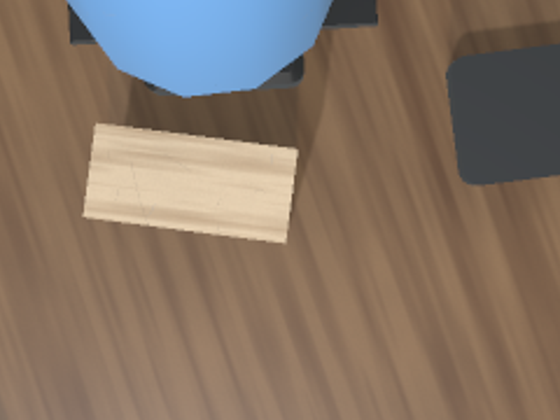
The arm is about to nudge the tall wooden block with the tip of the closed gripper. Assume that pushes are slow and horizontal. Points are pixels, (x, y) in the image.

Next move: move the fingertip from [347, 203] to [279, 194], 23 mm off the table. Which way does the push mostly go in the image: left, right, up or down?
left

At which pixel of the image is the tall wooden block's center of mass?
[197, 183]

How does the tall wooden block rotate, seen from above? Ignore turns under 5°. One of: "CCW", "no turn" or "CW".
no turn
